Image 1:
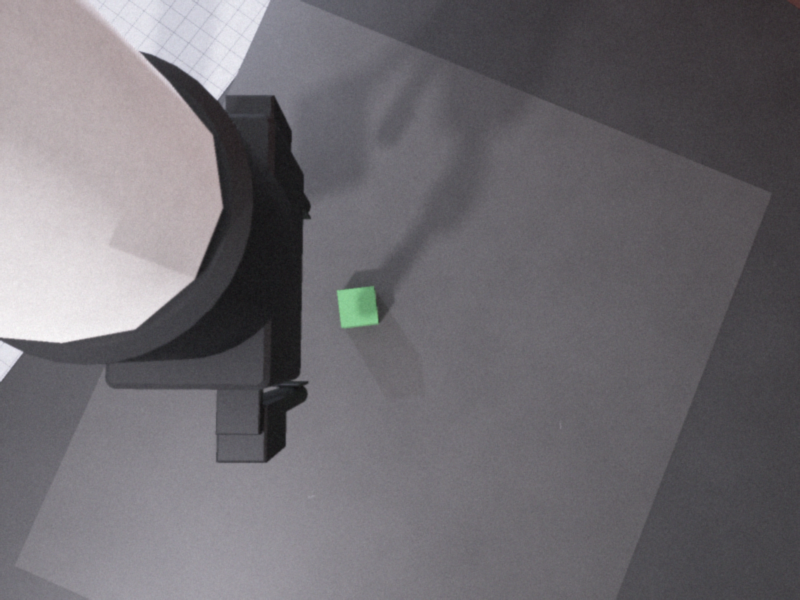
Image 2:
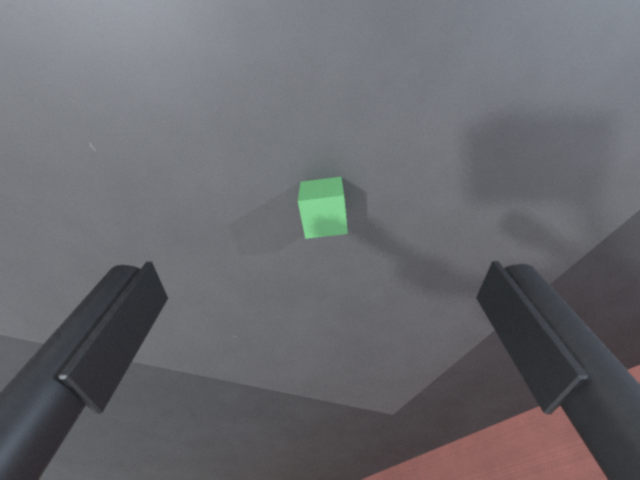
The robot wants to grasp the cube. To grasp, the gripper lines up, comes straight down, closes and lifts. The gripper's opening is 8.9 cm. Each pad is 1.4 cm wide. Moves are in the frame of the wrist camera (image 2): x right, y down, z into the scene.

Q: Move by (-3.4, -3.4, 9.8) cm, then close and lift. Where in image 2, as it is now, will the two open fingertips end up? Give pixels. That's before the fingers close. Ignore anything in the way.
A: (193, 202) and (337, 201)

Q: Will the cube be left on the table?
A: Yes.
